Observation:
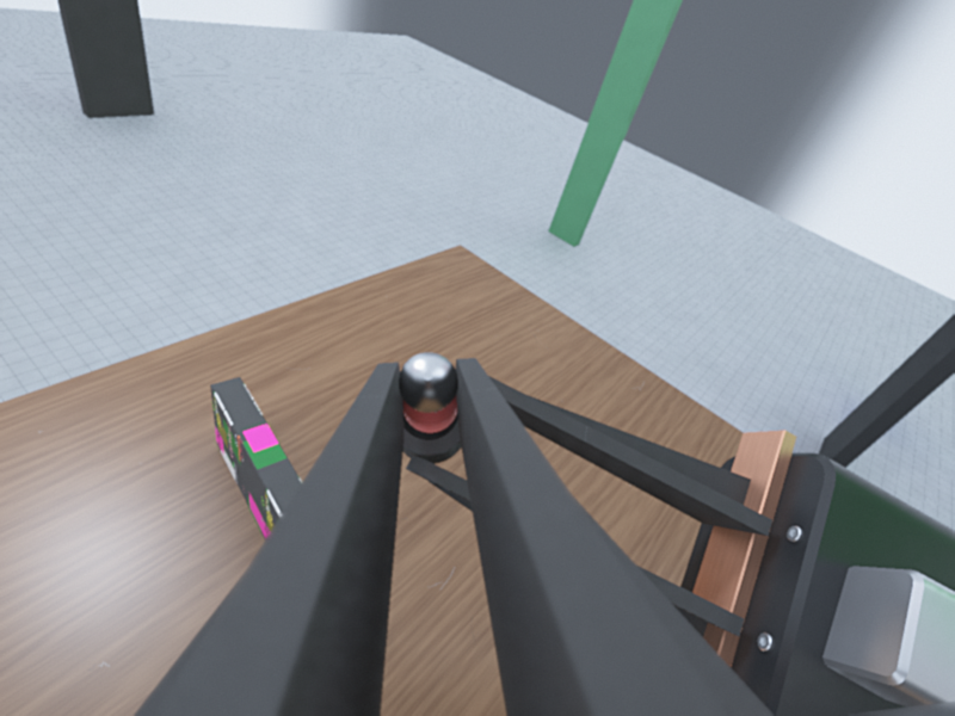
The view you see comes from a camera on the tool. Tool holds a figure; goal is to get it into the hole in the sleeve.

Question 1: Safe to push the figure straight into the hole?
Yes. It's lined up and straight, so slide it straight in.

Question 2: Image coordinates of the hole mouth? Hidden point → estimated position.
(429, 409)

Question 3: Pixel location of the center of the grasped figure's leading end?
(430, 405)

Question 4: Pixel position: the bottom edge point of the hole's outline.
(428, 440)

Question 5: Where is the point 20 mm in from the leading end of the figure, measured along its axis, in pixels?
(429, 391)

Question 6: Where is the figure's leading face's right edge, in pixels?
(455, 405)

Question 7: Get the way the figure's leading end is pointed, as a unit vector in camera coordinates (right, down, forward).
[-0.07, 0.27, 0.96]

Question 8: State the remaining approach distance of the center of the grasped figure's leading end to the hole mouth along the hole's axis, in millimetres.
Unclear when looking along the axis: probably 0 to 14 mm. A look from the side would settle it.

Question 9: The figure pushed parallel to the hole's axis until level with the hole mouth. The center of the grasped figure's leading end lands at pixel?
(430, 407)
